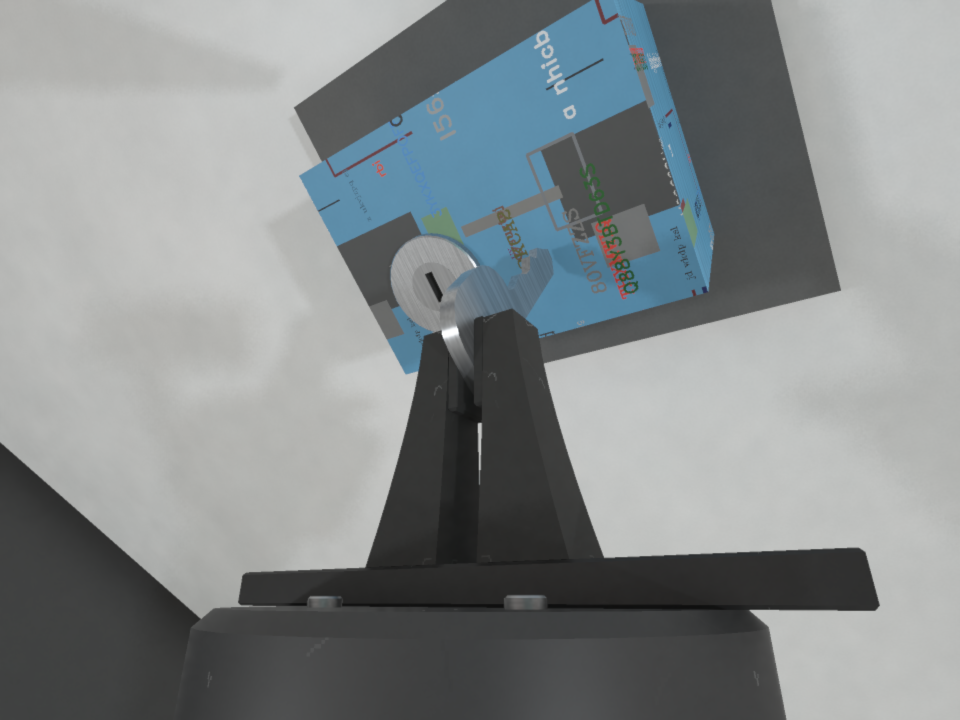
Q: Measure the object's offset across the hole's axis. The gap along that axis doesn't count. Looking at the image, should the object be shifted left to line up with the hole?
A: Yes
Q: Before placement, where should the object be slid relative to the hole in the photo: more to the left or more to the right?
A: It should be slid more to the left.
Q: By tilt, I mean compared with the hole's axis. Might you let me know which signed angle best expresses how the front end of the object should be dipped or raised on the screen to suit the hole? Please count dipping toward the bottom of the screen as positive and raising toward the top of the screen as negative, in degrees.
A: +3°
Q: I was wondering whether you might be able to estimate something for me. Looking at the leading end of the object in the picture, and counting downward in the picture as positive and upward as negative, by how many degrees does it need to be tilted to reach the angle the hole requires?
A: +3°
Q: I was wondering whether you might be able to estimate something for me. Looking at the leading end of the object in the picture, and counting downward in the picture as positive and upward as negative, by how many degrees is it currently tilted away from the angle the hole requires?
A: -3°
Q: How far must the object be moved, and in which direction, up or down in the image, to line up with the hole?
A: 13.9 mm down
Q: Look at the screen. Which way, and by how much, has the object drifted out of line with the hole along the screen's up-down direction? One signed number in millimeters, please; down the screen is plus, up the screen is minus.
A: -13.9 mm
